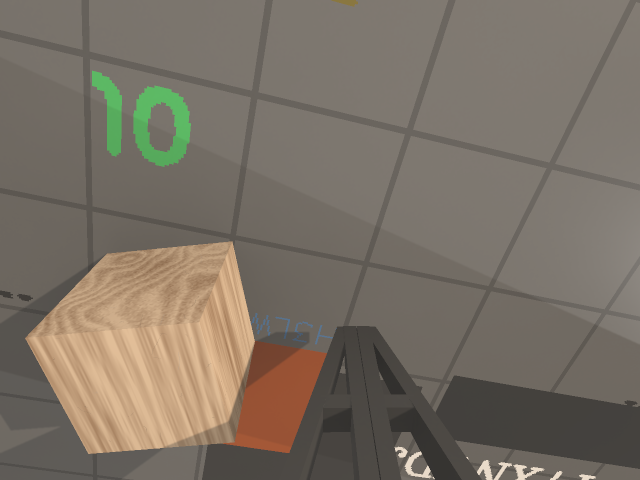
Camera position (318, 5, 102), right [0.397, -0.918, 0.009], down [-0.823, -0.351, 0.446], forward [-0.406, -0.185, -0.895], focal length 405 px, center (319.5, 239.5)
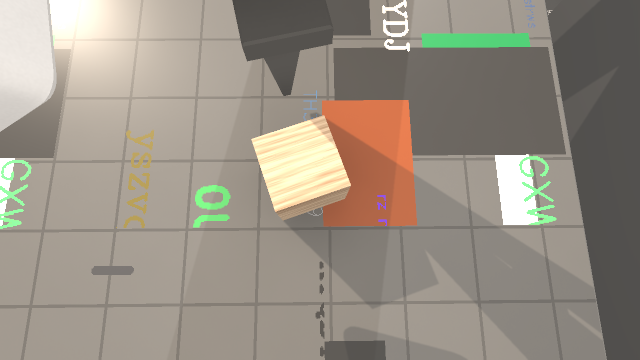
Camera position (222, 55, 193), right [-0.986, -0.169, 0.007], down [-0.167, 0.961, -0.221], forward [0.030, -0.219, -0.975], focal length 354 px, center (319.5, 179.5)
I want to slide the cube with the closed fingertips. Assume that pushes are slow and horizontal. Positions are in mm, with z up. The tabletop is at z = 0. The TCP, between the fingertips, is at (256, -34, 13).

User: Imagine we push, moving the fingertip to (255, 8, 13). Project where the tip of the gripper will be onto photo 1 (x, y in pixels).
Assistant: (208, 283)

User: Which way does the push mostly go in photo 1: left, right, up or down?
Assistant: left

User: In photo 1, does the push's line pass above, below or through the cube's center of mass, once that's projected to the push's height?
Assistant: Above it

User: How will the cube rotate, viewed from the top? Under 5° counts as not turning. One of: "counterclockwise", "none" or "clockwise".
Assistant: counterclockwise

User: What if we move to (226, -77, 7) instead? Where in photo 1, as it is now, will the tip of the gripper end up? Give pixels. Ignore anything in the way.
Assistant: (430, 424)
